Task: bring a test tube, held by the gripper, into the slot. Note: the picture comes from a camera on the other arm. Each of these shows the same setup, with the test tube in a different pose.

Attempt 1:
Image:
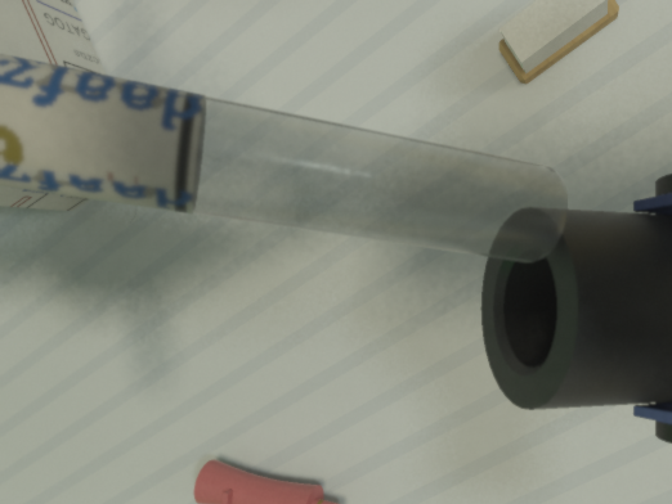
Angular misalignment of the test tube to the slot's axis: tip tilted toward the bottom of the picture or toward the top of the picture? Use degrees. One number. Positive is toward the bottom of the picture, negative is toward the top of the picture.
6
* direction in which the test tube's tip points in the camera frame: [0.95, 0.11, 0.30]

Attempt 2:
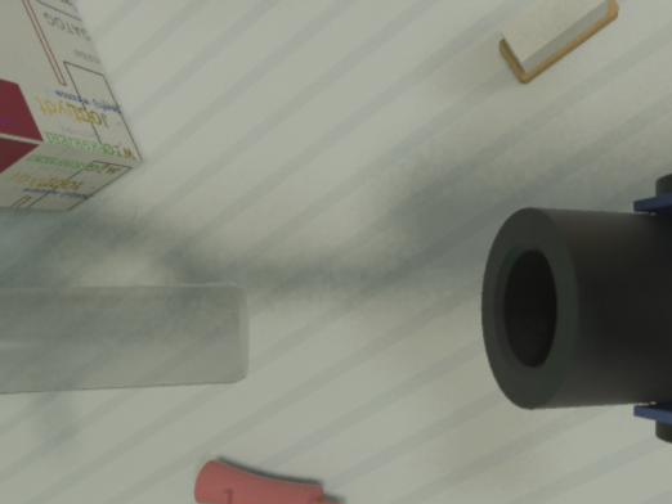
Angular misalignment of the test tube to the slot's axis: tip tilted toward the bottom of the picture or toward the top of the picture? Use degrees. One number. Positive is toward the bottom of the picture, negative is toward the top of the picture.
-2
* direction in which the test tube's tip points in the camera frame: [0.99, -0.03, 0.16]

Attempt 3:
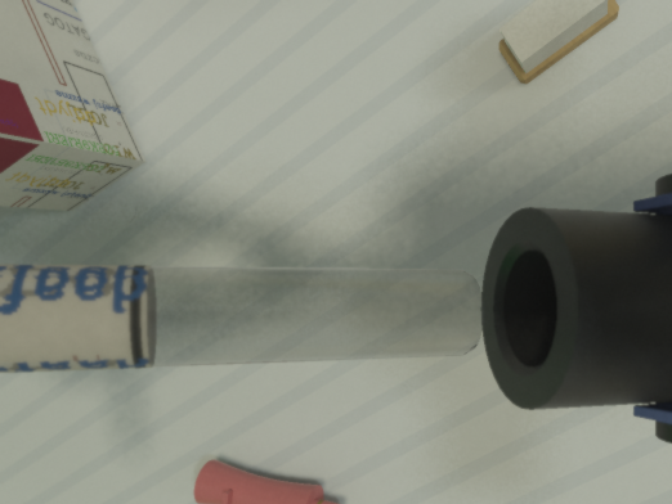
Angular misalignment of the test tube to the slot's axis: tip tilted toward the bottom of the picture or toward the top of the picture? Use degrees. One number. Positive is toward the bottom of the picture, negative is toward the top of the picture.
-1
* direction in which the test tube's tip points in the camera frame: [0.95, -0.01, 0.30]

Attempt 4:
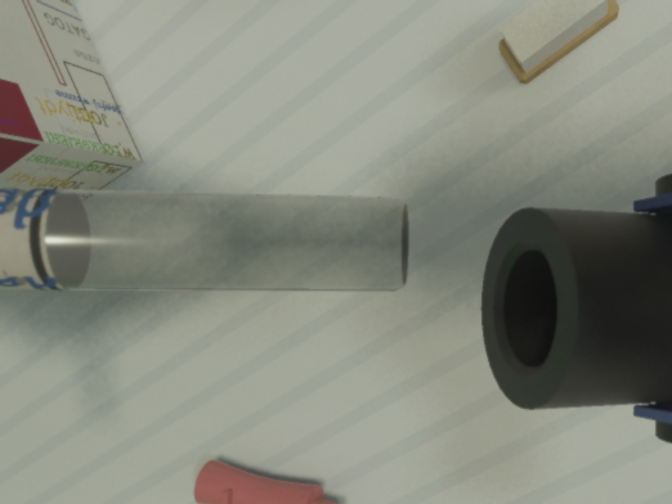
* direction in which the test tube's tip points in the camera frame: [1.00, 0.00, 0.10]
